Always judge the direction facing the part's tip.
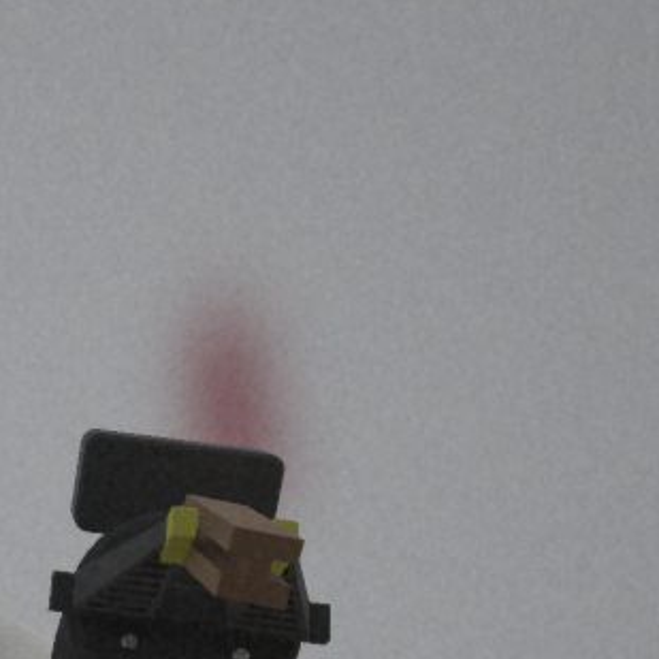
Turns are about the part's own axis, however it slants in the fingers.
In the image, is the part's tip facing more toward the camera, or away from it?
toward
